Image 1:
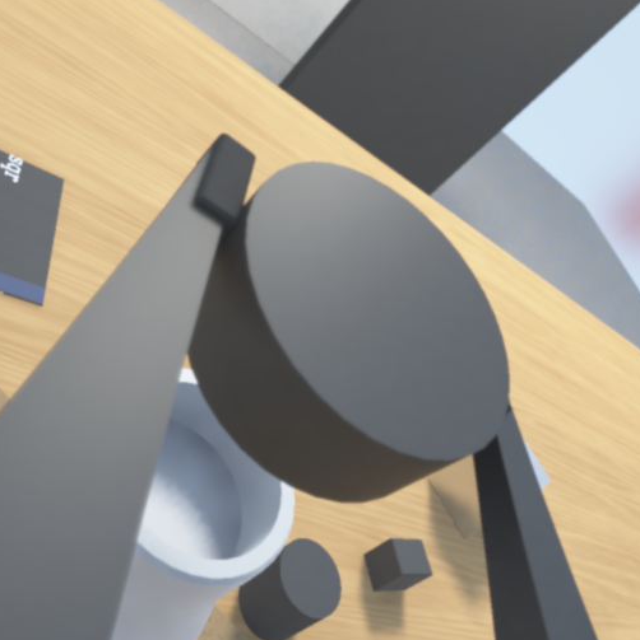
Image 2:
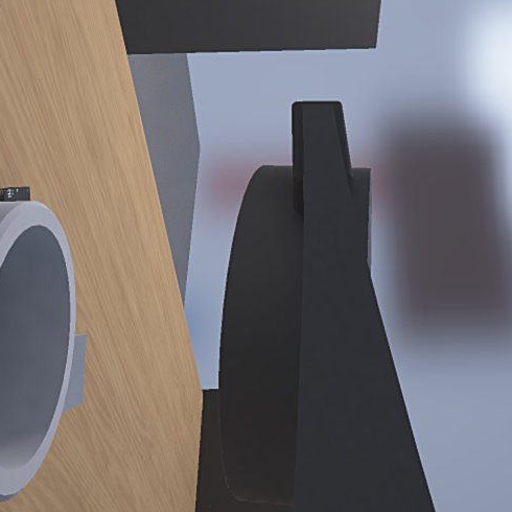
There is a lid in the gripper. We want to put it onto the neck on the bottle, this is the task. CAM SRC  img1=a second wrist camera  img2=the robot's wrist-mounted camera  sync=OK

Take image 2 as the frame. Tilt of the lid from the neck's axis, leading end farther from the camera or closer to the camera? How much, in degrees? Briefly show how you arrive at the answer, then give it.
If it were straight, the lid would be seen about 88° from end-on
It's seen about 80° from end-on
Its tail end leans 88 - 80 = 8° closer to the camera, so its leading end points farther from the camera
Answer: farther, 8°

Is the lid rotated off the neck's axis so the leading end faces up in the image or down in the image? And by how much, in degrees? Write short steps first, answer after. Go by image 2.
Leading end at (257, 319)
10 mm back along its center line: (324, 323)
If it were straight, that would be at (324, 316)
The difference has a component of 6.7 px down in the image
At about 7.18 px/mm, that's 6.7 / 7.18 = 0.9 mm
Its tail end leans asin(0.9 / 10) = 5° that way, so its leading end points up in the image
Answer: up, 5°
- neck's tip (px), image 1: (205, 463)
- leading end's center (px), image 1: (322, 351)
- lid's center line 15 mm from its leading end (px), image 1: (387, 301)
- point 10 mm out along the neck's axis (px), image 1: (239, 435)
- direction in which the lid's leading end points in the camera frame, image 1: [-0.62, 0.51, 0.59]
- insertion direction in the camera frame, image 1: [-0.67, 0.59, 0.45]
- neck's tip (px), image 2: (33, 339)
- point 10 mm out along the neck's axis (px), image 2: (102, 337)
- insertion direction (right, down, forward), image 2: [-1.00, 0.03, -0.03]
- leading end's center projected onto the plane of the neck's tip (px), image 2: (34, 327)
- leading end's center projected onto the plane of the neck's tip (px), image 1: (200, 455)

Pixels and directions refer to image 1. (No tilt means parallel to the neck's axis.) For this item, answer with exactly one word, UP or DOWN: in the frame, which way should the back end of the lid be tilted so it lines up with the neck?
UP

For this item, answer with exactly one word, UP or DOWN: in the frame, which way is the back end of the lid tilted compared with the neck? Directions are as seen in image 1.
DOWN
